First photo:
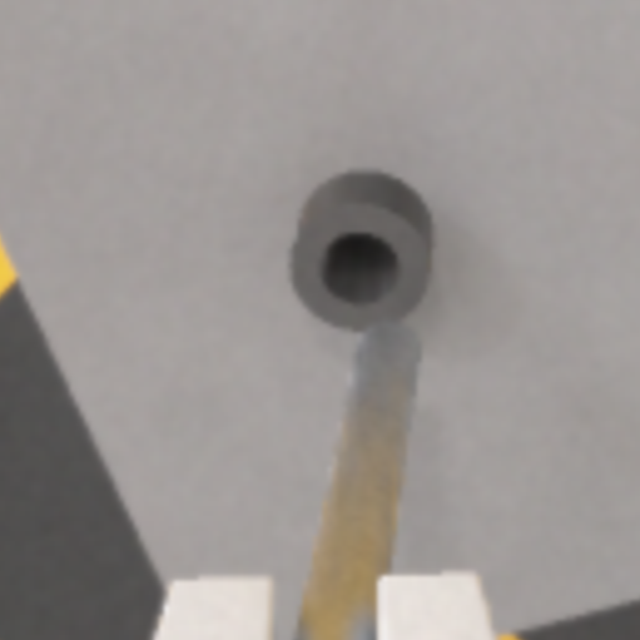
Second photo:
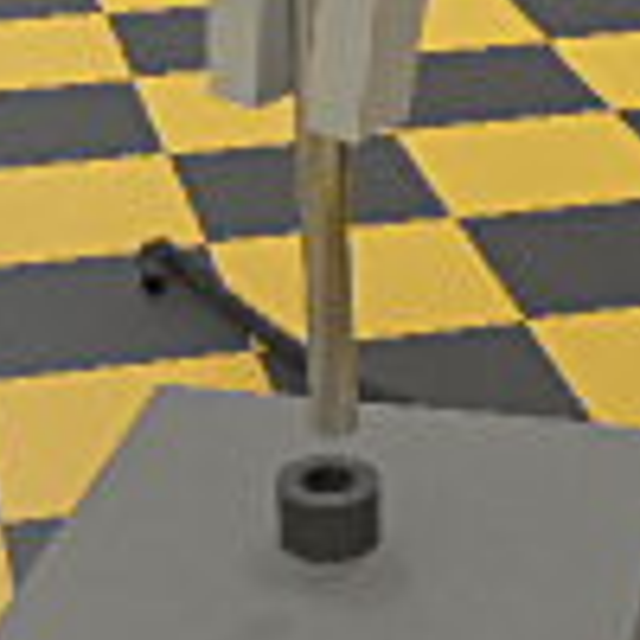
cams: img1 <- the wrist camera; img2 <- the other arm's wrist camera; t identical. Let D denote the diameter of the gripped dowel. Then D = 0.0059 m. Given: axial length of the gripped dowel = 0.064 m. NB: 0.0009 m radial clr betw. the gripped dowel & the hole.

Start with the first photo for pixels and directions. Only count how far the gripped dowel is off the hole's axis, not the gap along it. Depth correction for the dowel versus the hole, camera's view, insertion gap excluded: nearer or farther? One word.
nearer
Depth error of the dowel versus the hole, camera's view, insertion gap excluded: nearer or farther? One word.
farther
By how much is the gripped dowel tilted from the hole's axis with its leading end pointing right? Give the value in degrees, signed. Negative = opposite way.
1
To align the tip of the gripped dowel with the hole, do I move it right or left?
Left
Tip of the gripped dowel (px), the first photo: (389, 349)
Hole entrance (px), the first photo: (359, 268)
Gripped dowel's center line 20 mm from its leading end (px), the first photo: (369, 465)
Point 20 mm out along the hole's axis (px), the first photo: (341, 366)
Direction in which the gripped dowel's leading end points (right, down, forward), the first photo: [0.02, -0.39, 0.92]
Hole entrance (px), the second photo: (328, 479)
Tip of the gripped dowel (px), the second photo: (334, 426)
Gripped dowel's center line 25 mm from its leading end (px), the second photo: (325, 241)
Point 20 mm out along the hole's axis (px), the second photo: (324, 339)
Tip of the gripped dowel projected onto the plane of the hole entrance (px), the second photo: (336, 497)
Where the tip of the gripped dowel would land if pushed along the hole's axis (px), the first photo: (396, 301)
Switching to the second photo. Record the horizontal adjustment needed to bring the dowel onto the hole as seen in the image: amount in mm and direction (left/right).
1.0 mm left
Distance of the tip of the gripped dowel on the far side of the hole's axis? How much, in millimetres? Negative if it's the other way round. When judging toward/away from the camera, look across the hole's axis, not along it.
-4.7
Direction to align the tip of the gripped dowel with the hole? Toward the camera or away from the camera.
Away
